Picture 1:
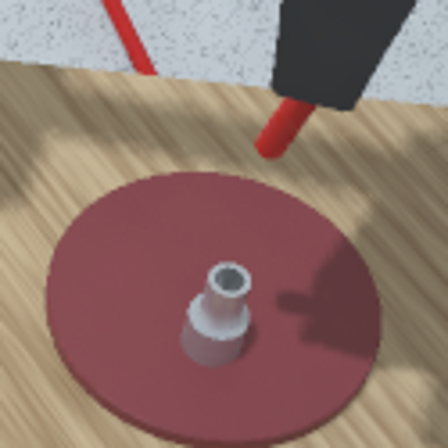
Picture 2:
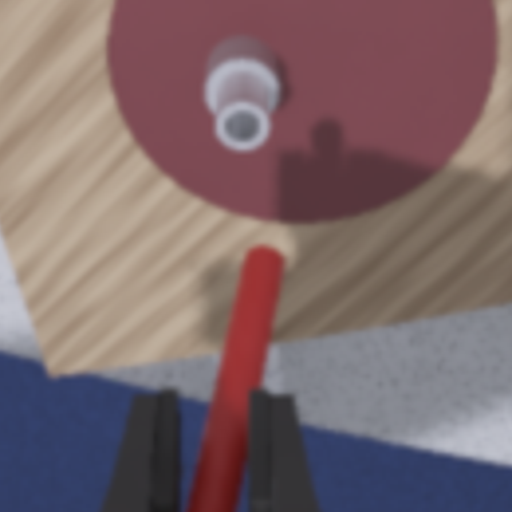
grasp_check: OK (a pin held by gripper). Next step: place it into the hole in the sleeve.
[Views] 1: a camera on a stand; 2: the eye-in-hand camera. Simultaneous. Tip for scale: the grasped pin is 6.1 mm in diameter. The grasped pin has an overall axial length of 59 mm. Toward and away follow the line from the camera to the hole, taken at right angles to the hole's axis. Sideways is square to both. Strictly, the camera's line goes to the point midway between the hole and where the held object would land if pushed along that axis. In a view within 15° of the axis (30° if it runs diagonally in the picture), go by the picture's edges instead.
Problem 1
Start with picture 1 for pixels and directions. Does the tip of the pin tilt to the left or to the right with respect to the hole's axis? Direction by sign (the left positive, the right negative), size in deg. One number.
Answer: 9.7

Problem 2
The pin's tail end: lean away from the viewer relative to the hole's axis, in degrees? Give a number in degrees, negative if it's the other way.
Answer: -9.1

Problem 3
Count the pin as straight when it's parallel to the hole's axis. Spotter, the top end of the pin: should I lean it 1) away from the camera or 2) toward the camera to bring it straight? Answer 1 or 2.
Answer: 1

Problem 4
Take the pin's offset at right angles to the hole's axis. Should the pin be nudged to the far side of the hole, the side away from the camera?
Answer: No
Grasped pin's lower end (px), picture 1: x=270, y=146
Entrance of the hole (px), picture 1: x=229, y=279
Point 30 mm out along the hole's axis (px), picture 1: x=256, y=191
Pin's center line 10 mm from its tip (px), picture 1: x=286, y=122
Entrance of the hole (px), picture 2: x=242, y=126
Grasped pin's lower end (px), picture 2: x=264, y=260
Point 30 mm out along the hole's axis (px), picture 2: x=243, y=219
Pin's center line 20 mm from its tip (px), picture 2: x=243, y=363
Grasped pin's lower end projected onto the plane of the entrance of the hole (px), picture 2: x=260, y=126
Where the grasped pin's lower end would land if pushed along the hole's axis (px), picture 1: x=233, y=269

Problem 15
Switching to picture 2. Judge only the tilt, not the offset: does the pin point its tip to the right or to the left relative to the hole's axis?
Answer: Right

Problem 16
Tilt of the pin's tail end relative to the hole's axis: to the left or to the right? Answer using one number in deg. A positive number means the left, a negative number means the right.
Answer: 9.4
